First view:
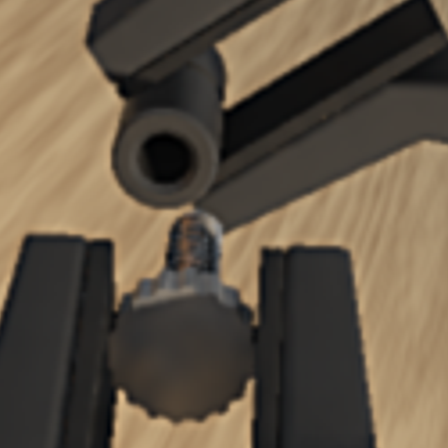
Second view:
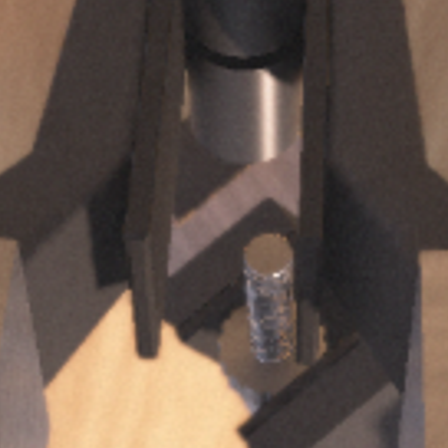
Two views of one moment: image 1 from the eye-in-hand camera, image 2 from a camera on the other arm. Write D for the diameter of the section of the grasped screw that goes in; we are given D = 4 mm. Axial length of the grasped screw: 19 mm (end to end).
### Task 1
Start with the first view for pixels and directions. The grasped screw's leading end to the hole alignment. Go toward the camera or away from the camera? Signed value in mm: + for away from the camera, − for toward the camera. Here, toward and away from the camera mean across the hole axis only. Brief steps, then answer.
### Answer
The first view: leading end at (195, 235), hole at (163, 161)
The second view: leading end at (267, 254), hole at (246, 118)
Let g be the gap along the axis, d the offset away from the first view's camera, and s the offset to the right in the first view
s ≈ 3.3 mm
In the first view it looks 4.7 mm out along the axis: 0.35 g + 0.94 d - 0.03 s = 4.7
In the second view it looks 11.0 mm out along the axis: 0.55 g - 0.51 d + 0.66 s = 11.0
Solving: g = 15.4 mm, d = -0.6 mm
Final answer: 0.6
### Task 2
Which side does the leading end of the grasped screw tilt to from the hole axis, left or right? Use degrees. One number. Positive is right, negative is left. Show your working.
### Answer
Leading end at (195, 235)
10 mm back along its center line: (188, 295)
If it were straight, that would be at (188, 292)
The difference has a component of 0.9 px right
At about 14.98 px/mm, that's 0.9 / 14.98 = 0.1 mm
Its rear end leans asin(0.1 / 10) = 1° that way, so its leading end points left
Final answer: -1
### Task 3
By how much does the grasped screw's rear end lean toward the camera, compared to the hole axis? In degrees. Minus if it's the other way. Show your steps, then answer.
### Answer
If it were straight, the grasped screw would be seen about 22° from end-on
It's seen about 24° from end-on
Its rear end leans 24 - 22 = 2° away from the camera, so its leading end points toward the camera
Final answer: -2
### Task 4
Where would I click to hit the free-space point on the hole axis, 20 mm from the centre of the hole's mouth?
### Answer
(145, 260)
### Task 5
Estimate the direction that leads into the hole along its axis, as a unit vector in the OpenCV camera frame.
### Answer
[0.01, -0.39, 0.92]
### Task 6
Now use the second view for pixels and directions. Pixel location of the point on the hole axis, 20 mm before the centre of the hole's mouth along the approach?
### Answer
(249, 250)
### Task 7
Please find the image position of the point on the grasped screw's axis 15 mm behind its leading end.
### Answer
(271, 338)
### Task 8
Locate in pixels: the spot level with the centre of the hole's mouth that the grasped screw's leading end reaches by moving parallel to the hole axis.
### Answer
(267, 150)
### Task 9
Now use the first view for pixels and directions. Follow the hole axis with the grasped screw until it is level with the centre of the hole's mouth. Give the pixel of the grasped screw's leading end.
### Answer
(205, 161)
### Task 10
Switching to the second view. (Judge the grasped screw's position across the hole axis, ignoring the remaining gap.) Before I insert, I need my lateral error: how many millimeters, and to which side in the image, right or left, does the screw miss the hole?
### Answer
1.5 mm, right
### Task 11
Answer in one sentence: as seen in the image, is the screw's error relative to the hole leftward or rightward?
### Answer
Its error is rightward.
